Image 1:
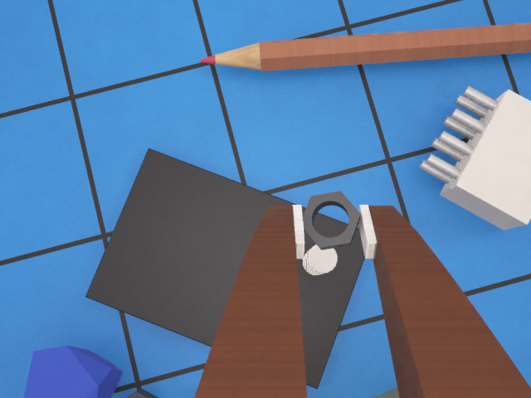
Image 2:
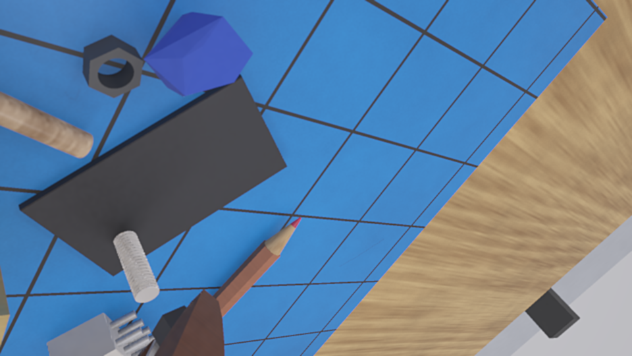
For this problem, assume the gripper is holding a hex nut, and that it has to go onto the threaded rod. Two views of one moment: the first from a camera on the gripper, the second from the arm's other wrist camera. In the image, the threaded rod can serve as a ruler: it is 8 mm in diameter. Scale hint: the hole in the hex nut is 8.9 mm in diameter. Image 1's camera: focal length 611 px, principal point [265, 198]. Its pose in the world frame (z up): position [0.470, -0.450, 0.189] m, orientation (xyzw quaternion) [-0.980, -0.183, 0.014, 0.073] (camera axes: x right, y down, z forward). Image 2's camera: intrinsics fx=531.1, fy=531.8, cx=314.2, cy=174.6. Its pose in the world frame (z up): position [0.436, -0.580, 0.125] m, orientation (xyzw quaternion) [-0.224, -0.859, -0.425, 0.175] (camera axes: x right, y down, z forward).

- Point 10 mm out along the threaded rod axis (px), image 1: [326, 256]
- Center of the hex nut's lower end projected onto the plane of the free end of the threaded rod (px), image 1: [328, 226]
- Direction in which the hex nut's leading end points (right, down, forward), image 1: [0.15, 0.17, 0.97]
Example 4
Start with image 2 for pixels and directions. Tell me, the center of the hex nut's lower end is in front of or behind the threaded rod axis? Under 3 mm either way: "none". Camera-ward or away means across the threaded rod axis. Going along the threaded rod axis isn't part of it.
Behind
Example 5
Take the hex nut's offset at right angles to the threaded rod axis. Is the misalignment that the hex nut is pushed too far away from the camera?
Yes
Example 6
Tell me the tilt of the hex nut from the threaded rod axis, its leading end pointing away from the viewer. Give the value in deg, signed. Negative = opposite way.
4.6
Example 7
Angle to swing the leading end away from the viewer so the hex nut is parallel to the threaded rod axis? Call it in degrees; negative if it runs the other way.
-4.6
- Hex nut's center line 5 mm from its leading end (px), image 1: [330, 220]
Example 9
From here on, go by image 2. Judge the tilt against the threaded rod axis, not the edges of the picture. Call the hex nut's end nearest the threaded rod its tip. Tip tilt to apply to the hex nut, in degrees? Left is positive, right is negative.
-7.7°
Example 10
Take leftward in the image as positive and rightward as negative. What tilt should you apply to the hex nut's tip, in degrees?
-7.7°
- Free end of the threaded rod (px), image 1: [322, 258]
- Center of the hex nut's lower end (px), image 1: [331, 222]
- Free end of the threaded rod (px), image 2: [147, 295]
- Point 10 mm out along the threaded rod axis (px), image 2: [157, 320]
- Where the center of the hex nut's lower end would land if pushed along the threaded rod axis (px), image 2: [164, 301]
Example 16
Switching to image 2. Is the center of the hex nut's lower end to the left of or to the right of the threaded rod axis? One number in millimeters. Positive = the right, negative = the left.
4
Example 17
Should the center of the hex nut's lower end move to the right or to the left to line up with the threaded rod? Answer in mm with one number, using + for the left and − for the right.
4
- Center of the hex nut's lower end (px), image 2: [173, 322]
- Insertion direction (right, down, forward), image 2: [-0.49, -0.65, 0.58]
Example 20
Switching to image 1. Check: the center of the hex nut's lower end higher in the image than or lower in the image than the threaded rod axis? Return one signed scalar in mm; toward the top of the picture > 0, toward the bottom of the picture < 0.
8
